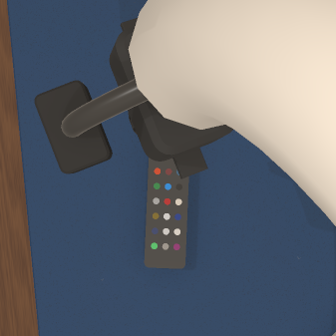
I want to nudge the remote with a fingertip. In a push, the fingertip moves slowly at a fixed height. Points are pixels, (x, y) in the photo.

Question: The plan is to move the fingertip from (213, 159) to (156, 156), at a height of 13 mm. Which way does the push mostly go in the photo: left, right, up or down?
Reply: left

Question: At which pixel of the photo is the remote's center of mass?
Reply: (167, 190)

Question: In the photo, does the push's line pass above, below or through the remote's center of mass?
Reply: Above it

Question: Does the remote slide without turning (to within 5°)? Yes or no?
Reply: No
